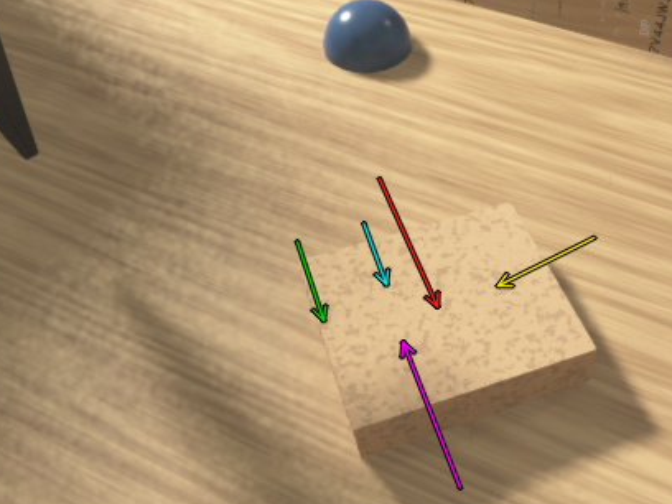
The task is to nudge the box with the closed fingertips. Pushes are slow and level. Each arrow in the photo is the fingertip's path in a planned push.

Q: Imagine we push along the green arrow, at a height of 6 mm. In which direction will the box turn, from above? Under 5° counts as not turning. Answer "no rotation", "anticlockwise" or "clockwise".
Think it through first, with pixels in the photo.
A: The push goes from [297, 241] to [323, 320].
In the photo, it goes mostly down.
The center of mass is at [441, 319]. Projected to the push's height, it's at [442, 327].
The push's line passes left of the center of mass.
Pushing down, left of the center of mass, turns it counterclockwise.
Answer: anticlockwise
